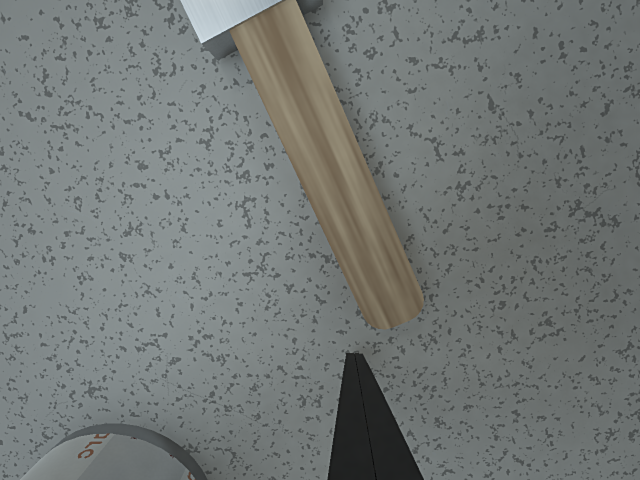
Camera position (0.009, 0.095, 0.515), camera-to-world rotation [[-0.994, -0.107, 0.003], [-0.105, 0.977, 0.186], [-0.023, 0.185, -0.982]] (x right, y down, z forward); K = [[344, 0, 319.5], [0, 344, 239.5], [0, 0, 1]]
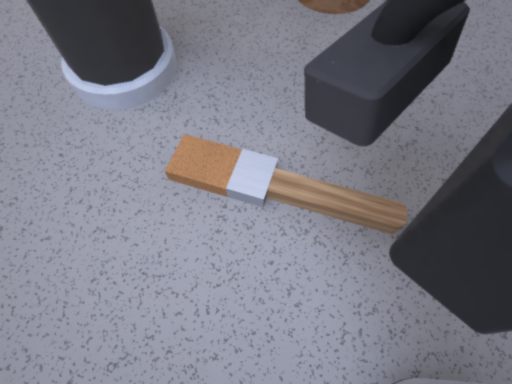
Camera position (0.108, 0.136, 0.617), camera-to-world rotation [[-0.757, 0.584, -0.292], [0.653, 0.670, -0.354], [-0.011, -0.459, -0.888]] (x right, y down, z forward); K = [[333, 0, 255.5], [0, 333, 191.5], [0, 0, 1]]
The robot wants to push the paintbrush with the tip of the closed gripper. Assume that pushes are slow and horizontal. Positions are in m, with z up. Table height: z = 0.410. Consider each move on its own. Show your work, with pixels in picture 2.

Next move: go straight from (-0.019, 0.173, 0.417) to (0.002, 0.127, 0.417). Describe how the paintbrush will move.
Center of mass: (270, 182)
Path: (458, 262) to (375, 229)
Looking along the push, its line passes 0.003 m left of the center of mass.
That leaves almost no lever to turn it.
Answer: It slides along with almost no turn.

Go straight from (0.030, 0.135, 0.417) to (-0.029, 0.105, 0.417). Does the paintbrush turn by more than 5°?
Center of mass: (270, 182)
Path: (356, 267) to (380, 178)
Looking along the push, its line passes 0.069 m right of the center of mass.
Pushing on the right turns it counterclockwise.
Answer: Yes

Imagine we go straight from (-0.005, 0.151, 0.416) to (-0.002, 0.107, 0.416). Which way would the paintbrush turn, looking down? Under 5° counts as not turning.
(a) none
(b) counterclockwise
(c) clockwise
Center of mass: (270, 182)
Path: (413, 250) to (356, 205)
Looking along the push, its line passes 0.028 m right of the center of mass.
Pushing on the right turns it counterclockwise.
Answer: b

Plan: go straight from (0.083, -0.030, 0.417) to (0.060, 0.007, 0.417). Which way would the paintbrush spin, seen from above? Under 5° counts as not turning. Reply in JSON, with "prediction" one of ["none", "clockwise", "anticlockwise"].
Center of mass: (270, 182)
Path: (136, 145) to (192, 161)
The line of the push goes through the center of mass.
That leaves almost no lever to turn it.
Answer: {"prediction": "none"}

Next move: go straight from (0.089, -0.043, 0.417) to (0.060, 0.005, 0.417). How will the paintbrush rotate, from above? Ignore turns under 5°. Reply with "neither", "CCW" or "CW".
Center of mass: (270, 182)
Path: (119, 139) to (189, 158)
The line of the push goes through the center of mass.
That leaves almost no lever to turn it.
Answer: neither
